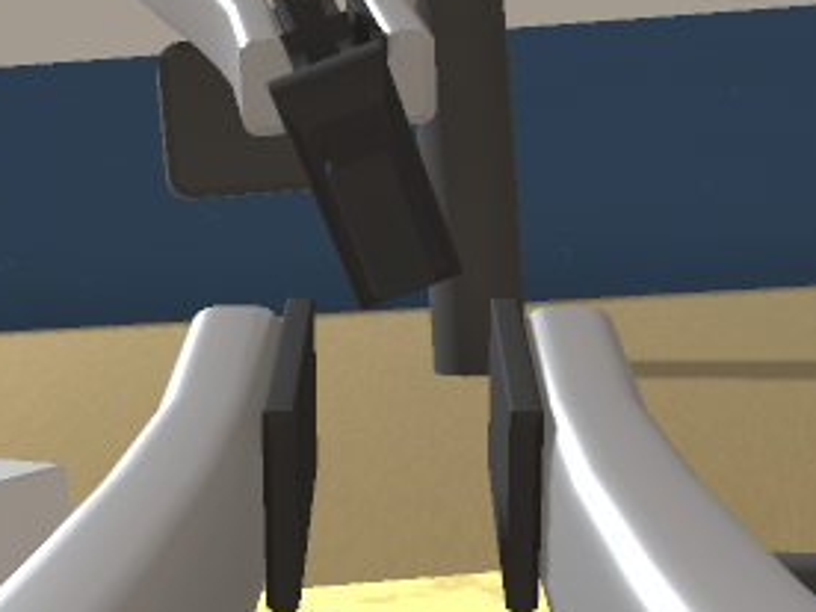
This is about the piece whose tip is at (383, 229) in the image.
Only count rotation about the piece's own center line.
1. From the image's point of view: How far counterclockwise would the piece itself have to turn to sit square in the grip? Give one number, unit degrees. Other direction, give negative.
-18
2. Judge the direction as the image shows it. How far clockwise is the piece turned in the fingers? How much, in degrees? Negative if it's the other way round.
-18
